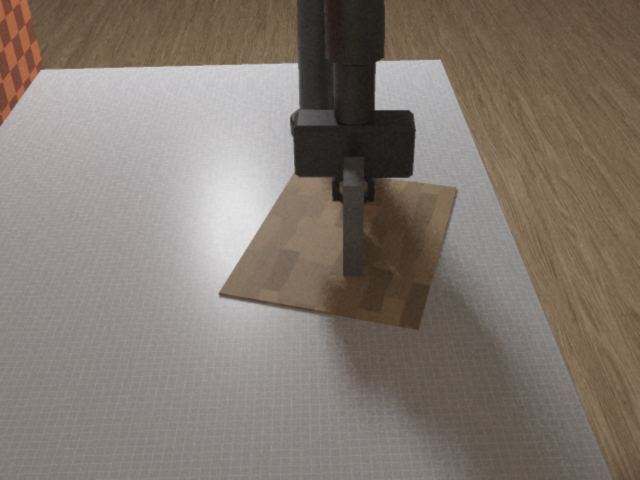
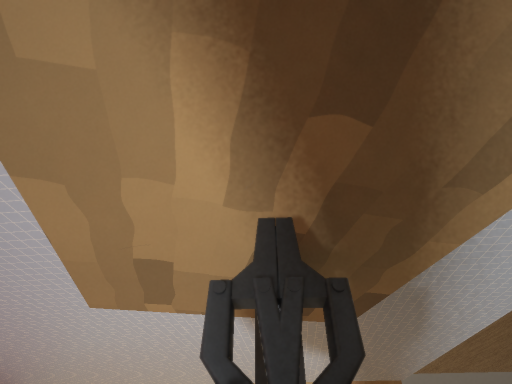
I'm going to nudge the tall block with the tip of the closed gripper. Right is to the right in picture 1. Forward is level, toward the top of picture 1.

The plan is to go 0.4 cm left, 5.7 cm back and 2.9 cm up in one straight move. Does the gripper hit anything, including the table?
Yes
